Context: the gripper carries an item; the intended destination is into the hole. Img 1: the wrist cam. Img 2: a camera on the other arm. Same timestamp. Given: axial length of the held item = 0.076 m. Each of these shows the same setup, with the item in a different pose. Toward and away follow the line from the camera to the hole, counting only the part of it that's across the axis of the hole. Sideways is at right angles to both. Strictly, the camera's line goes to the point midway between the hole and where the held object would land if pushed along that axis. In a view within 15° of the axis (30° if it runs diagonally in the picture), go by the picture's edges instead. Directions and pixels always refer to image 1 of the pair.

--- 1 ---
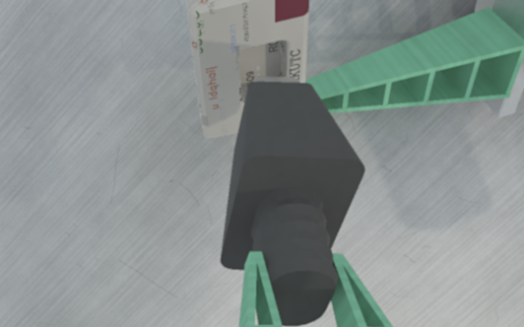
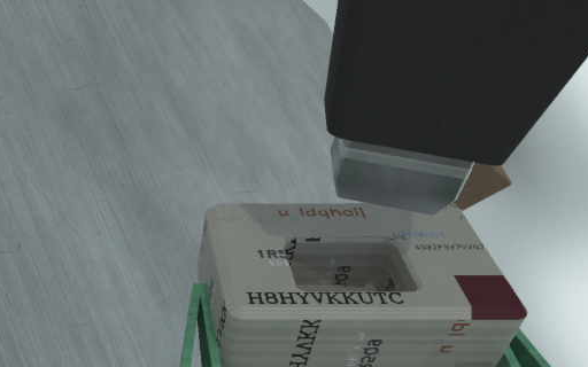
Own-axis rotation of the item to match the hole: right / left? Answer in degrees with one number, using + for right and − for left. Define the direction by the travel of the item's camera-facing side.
-13.2
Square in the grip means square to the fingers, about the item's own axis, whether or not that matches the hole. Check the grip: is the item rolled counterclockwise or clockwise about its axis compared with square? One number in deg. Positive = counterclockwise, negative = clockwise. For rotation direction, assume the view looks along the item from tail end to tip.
2.3
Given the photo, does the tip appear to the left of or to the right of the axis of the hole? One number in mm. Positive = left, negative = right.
1

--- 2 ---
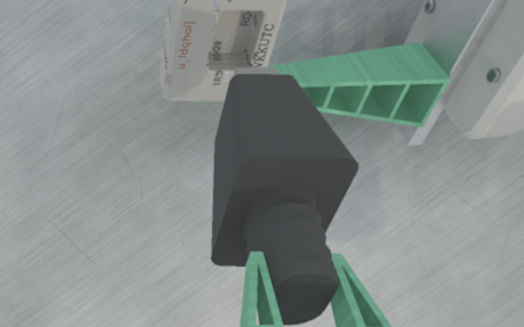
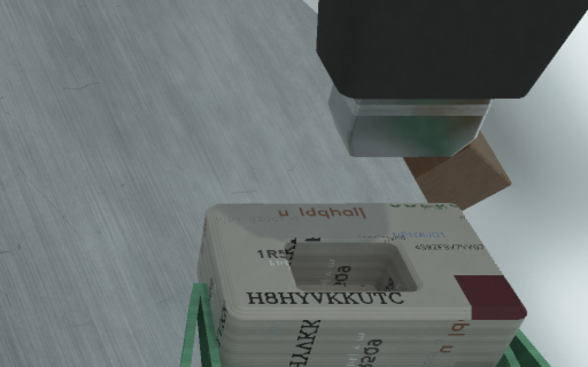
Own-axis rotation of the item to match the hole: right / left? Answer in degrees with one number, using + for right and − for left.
0.0
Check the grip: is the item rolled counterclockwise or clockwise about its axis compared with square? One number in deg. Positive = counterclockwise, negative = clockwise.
0.0
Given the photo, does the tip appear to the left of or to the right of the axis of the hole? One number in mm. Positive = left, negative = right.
0
